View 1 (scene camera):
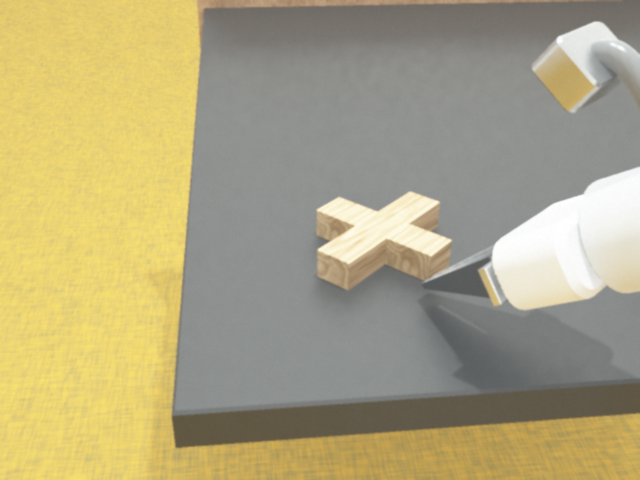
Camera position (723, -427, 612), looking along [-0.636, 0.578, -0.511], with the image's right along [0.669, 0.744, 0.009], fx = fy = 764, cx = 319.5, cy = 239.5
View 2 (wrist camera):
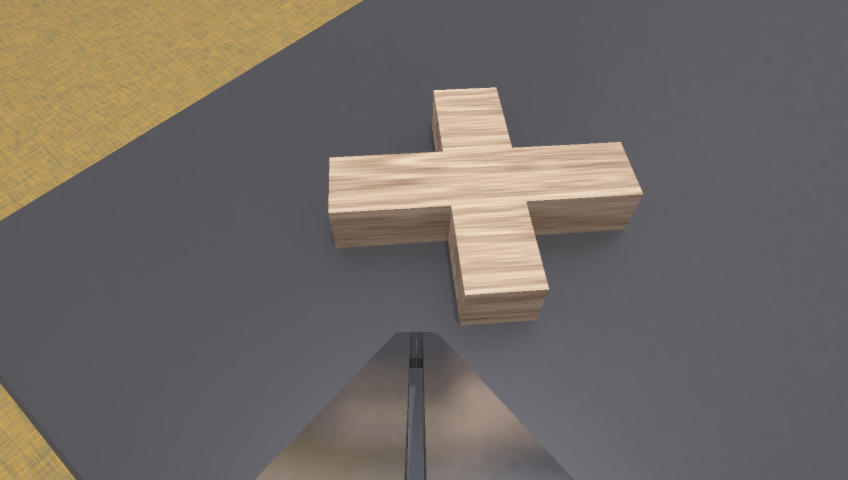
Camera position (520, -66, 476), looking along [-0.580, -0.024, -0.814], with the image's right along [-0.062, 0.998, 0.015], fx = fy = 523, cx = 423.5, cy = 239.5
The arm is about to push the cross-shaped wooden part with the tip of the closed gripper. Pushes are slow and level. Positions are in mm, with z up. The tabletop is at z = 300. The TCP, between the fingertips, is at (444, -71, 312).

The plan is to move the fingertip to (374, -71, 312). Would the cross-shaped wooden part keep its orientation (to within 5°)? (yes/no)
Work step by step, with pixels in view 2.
The push goes from (416, 336) to (427, 182).
In view 2, it goes mostly up.
The center of mass is at (480, 194).
The push's line passes left of the center of mass.
Pushing up, left of the center of mass, turns it clockwise.
Answer: no
